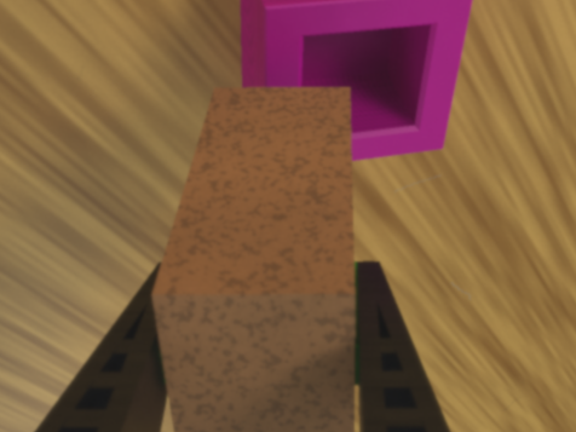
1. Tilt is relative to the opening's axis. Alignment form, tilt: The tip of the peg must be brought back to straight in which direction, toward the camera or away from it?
The tip must be brought back 17° toward the camera.

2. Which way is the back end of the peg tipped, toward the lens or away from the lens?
Toward the lens

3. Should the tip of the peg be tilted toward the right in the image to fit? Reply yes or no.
no

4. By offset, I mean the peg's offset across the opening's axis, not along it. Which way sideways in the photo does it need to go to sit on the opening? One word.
right

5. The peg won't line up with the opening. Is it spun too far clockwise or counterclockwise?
It's spun 3° too far counterclockwise.
